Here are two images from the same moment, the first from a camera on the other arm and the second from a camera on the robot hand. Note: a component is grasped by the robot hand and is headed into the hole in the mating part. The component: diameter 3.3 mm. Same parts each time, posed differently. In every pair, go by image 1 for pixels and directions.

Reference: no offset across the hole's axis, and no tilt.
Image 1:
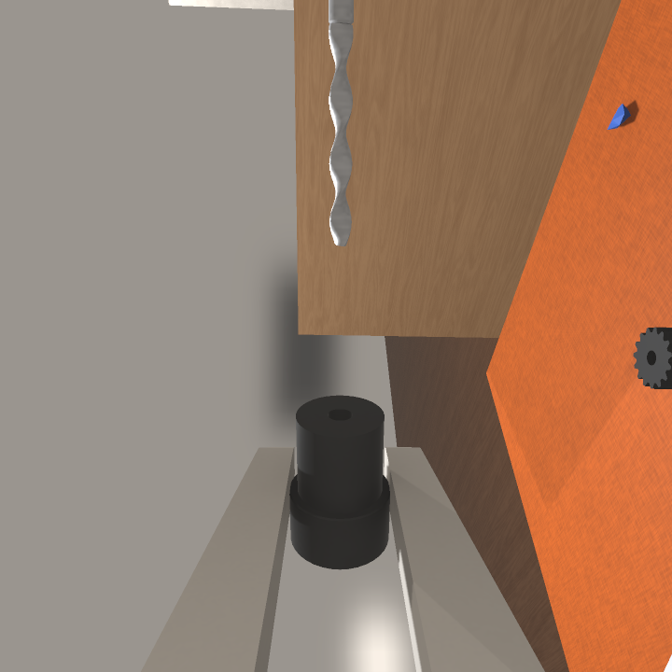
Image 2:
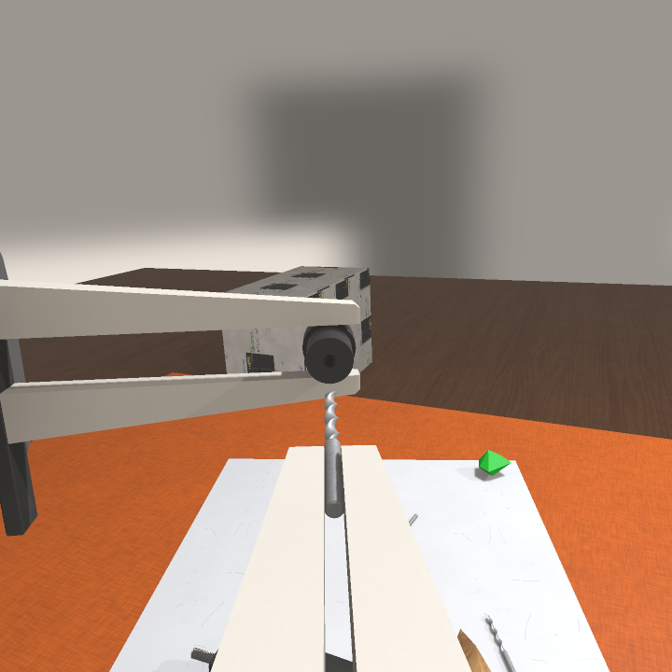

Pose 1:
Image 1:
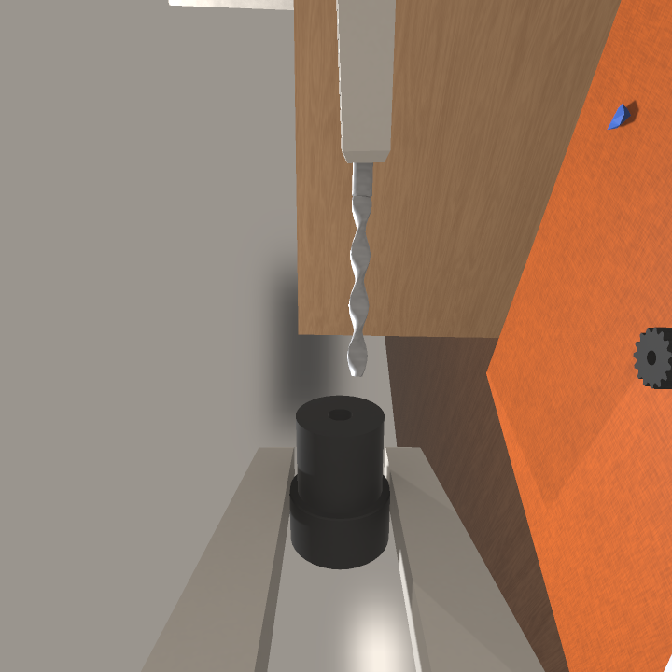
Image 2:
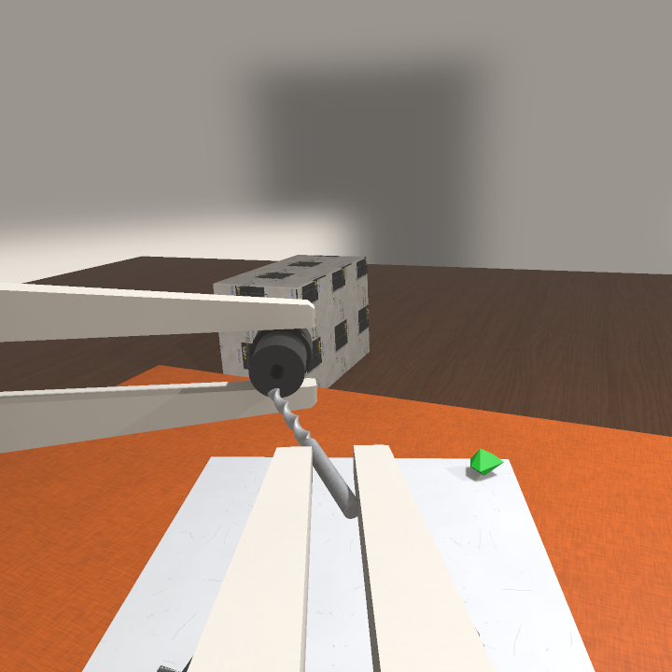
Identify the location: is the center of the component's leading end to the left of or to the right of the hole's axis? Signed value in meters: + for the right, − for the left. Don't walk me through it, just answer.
0.0027

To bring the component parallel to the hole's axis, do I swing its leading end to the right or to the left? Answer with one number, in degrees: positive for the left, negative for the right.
-1

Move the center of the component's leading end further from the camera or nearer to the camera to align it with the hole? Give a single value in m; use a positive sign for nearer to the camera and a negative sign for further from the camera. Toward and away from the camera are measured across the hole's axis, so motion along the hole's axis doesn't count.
-0.0002

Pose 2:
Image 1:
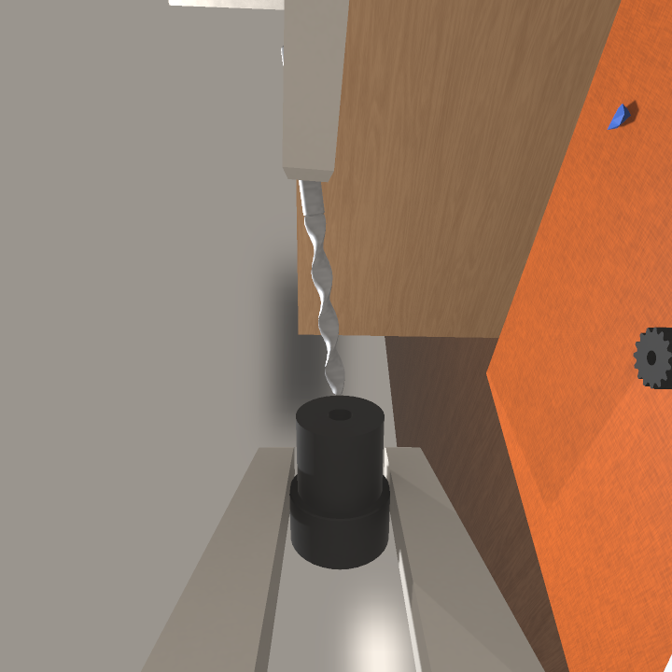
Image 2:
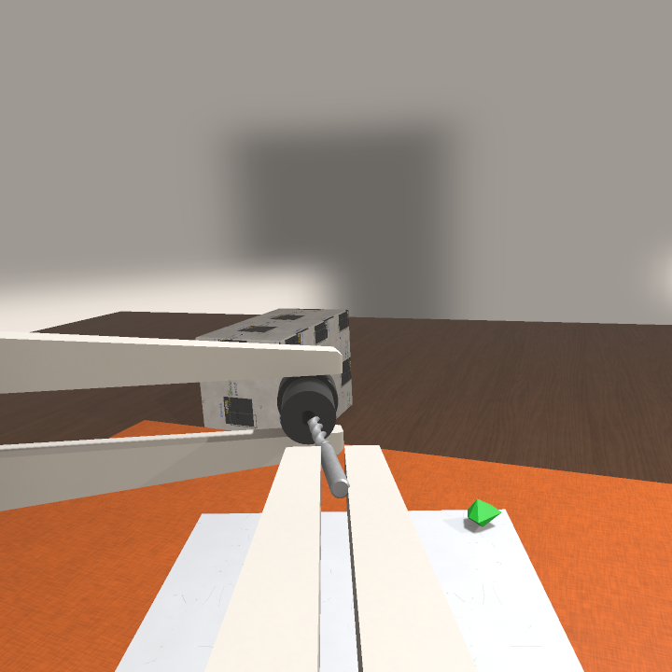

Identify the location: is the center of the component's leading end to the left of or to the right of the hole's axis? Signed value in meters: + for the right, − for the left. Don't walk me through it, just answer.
-0.0005

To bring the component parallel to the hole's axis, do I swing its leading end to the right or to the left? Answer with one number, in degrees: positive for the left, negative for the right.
7

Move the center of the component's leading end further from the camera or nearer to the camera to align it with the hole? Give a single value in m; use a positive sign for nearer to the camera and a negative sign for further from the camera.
0.0013
